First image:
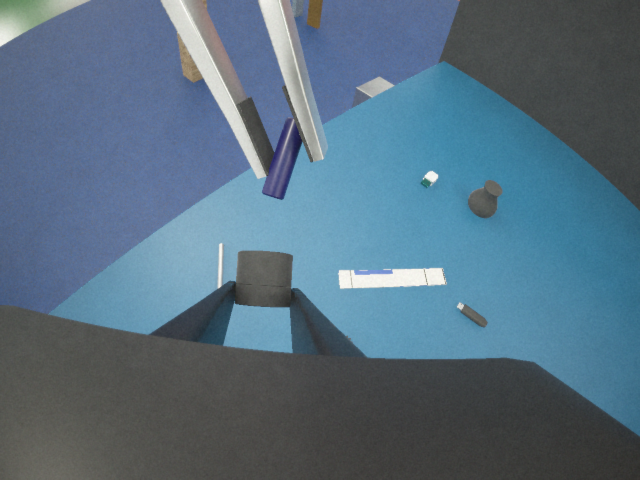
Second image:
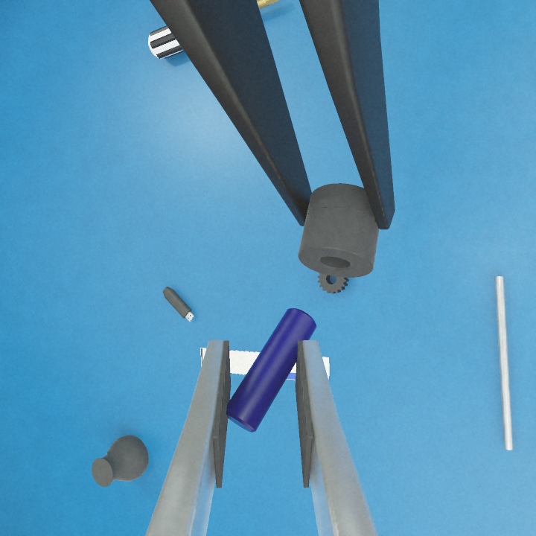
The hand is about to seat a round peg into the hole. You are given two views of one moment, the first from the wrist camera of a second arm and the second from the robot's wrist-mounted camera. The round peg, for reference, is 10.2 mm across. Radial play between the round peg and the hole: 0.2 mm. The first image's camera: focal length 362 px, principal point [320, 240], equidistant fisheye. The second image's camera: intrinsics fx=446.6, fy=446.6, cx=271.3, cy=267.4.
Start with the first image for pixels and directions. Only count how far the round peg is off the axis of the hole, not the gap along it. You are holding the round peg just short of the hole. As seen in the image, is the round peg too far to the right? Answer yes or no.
Yes

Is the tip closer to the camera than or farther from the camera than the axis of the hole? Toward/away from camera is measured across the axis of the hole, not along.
Closer

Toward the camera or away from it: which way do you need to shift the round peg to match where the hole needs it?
Away

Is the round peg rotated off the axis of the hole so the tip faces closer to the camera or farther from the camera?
Farther
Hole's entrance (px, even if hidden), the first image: [265, 253]
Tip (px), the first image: [272, 197]
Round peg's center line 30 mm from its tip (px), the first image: [293, 132]
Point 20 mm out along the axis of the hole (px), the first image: [268, 211]
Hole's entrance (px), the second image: [334, 263]
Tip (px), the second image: [302, 317]
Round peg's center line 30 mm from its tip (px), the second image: [248, 405]
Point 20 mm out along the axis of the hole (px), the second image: [324, 320]
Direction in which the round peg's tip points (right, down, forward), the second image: [0.51, -0.75, 0.41]
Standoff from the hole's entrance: 23.5 mm
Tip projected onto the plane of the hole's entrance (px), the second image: [317, 245]
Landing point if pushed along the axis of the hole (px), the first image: [268, 250]
